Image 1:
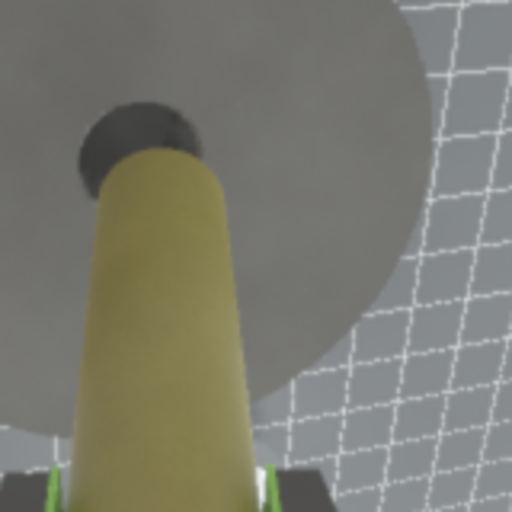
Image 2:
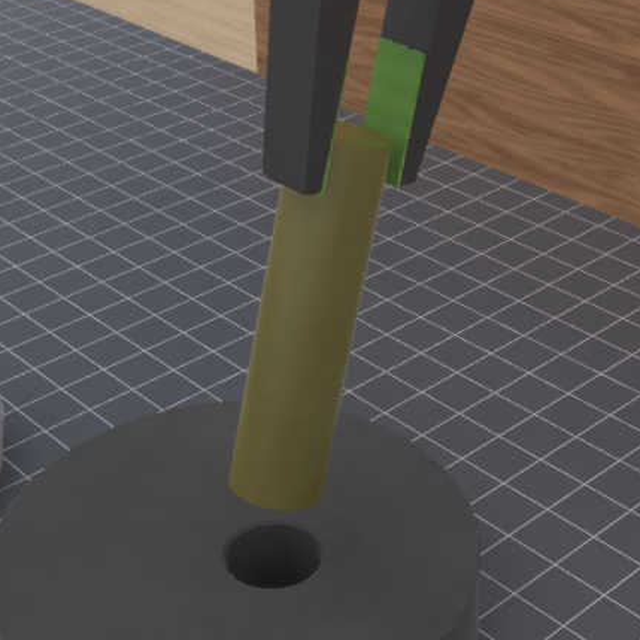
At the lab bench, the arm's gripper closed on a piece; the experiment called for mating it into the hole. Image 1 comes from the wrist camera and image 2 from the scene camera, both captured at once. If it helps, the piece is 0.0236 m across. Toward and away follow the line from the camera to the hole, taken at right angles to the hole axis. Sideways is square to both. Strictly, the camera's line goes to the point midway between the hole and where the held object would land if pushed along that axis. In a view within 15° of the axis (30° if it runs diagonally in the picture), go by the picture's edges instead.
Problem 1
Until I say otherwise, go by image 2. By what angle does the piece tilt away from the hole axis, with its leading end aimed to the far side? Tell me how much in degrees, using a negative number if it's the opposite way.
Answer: -8
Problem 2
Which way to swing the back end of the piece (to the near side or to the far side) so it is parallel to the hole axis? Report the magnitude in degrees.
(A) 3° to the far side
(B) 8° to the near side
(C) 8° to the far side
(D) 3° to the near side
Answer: B
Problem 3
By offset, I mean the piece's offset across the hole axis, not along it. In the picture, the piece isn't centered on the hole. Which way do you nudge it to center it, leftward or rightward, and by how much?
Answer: Leftward, 1.2 mm
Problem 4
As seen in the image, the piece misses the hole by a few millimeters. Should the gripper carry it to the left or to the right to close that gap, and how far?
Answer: To the left, 1.2 mm
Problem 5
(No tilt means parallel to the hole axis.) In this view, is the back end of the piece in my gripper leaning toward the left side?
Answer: No
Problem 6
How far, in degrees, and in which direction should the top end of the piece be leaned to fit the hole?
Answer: 12° to the left
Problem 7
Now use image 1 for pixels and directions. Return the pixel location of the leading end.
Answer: (161, 206)
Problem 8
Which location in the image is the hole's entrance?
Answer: (139, 161)
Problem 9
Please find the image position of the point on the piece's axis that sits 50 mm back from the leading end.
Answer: (162, 367)
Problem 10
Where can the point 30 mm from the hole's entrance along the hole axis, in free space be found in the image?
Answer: (179, 233)
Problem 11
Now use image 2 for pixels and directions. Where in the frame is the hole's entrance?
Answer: (273, 552)
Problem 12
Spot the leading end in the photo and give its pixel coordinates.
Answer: (275, 486)
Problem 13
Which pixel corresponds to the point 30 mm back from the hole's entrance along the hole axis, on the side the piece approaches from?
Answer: (269, 456)
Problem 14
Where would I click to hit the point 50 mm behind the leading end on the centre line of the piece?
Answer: (310, 301)
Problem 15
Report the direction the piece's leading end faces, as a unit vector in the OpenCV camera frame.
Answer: [-0.18, 0.94, 0.28]
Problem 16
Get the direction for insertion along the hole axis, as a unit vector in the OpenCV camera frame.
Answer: [0.02, 0.90, 0.44]
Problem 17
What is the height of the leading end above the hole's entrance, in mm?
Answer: 20.9 mm
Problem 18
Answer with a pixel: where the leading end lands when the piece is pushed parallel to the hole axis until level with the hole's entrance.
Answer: (278, 552)
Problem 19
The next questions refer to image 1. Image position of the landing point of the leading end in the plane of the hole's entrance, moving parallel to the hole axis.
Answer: (135, 158)
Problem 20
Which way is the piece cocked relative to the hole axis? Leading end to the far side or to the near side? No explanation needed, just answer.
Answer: far side
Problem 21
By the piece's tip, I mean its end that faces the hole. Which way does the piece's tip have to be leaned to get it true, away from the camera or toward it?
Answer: Toward
